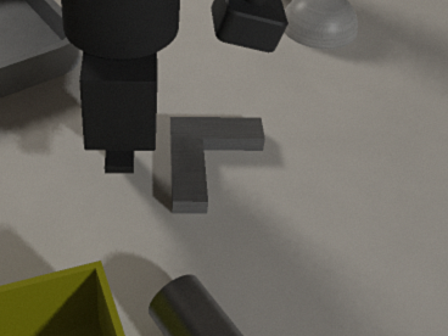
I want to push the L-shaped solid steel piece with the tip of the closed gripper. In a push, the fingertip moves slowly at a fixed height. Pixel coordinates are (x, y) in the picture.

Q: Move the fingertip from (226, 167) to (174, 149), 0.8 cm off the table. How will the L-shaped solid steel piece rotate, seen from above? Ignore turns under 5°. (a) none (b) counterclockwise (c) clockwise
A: c
